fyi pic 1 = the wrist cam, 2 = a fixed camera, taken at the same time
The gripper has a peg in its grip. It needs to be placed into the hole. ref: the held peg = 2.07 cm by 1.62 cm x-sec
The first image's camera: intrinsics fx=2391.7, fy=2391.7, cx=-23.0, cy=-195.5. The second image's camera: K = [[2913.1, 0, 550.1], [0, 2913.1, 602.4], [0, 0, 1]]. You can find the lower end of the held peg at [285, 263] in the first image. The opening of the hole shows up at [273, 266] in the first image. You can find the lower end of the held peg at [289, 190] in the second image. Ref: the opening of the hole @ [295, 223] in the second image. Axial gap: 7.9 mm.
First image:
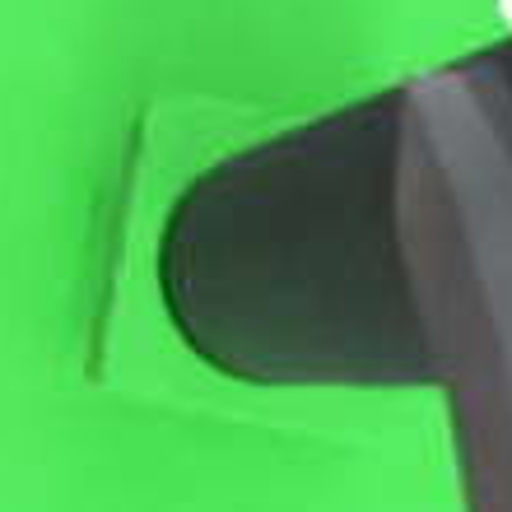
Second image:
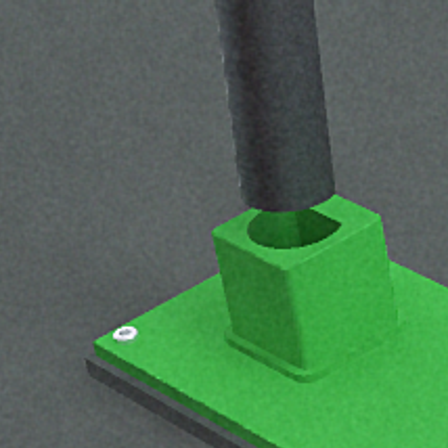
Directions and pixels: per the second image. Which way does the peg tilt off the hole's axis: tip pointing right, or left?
left

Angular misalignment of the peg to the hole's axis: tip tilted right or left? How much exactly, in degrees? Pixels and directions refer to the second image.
left, 4°

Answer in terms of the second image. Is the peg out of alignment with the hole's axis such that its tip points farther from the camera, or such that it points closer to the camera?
closer

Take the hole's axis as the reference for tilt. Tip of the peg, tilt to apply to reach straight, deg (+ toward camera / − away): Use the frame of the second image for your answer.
-4°

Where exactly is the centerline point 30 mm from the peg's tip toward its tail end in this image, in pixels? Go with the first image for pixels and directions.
[378, 244]

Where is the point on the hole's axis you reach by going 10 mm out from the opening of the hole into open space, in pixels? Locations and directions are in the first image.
[288, 261]

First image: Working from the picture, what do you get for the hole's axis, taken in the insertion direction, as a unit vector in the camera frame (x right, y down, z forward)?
[-0.01, 0.23, 0.97]

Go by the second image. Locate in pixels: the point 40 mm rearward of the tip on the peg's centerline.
[266, 11]

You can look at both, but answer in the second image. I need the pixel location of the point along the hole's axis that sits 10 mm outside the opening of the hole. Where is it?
[287, 182]

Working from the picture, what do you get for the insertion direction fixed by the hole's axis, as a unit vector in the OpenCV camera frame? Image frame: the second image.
[0.12, 0.79, 0.60]

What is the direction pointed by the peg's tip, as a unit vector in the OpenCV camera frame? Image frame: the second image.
[0.07, 0.84, 0.55]

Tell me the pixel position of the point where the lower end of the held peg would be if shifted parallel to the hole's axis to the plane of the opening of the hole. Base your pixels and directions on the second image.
[295, 223]

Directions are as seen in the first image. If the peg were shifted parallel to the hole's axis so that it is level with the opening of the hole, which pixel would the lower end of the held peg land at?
[273, 267]
